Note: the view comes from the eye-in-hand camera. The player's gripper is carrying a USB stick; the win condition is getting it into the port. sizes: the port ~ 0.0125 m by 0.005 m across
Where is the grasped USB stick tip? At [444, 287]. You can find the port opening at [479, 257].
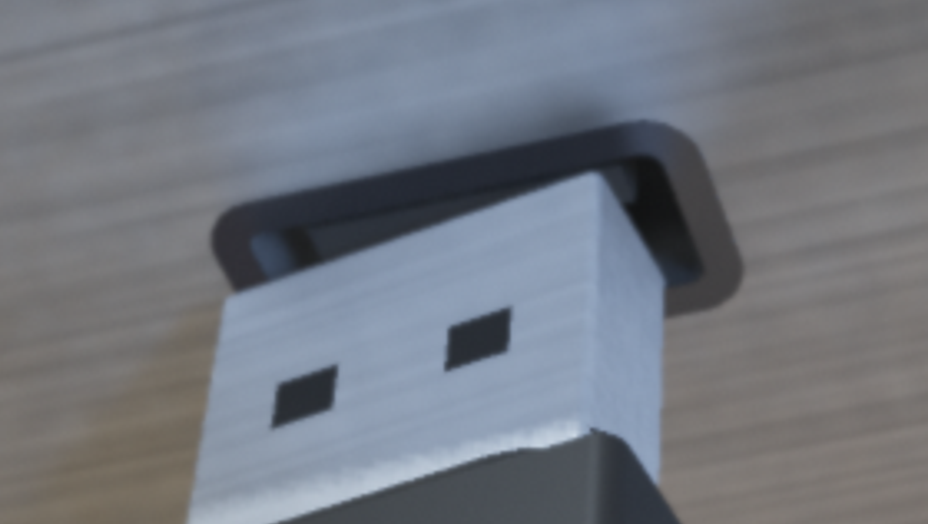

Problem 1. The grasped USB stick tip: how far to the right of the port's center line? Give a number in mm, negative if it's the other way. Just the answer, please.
-1
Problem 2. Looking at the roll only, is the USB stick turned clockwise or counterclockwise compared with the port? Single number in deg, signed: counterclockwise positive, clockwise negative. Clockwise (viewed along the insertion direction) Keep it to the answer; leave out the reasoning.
8
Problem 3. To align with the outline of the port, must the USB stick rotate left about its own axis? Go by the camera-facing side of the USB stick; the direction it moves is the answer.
no
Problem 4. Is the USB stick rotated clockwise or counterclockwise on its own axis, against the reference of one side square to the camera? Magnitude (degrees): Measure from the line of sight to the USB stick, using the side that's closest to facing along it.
counterclockwise, 33°
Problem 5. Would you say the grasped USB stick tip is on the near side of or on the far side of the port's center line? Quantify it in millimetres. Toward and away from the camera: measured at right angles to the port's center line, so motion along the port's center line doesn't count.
0 mm
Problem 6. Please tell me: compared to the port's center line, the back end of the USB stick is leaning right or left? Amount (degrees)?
0°
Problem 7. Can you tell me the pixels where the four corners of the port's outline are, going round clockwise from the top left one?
[244, 235], [658, 149], [709, 278], [312, 358]
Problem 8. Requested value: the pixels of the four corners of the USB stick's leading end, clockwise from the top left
[221, 294], [599, 164], [668, 280], [302, 401]
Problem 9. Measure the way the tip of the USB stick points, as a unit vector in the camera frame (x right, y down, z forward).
[-0.04, -0.78, 0.63]
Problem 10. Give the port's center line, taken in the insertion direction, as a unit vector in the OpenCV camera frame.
[-0.03, -0.79, 0.61]
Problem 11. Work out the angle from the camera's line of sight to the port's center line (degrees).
42°
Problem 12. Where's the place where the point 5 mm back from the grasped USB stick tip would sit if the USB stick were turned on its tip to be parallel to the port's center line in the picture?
[431, 410]
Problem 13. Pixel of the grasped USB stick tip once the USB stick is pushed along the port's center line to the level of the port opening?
[449, 247]
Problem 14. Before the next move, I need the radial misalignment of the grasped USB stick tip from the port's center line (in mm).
1 mm
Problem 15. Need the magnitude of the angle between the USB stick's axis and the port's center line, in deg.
2°
